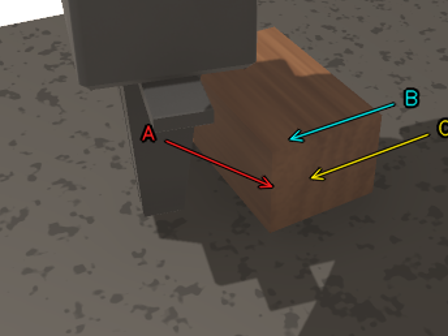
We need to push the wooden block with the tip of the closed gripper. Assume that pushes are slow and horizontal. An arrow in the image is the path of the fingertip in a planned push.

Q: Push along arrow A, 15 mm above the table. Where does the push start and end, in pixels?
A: From (166, 141) to (271, 186)

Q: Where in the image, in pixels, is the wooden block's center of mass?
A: (272, 120)

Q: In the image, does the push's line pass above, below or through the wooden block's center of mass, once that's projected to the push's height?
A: Below it

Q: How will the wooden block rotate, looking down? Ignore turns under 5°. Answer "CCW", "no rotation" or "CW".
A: CCW
